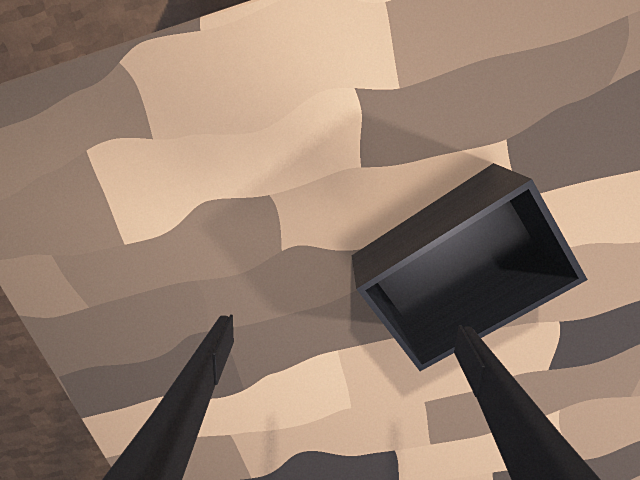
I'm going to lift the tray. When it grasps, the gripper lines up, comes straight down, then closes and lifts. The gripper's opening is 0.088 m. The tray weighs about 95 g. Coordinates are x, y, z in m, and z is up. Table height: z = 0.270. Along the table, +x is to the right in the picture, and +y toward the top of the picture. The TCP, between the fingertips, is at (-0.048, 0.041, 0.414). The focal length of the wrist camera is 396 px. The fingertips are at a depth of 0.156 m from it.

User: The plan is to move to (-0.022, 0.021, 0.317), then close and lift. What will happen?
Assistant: It's held firmly, and lifts cleanly.
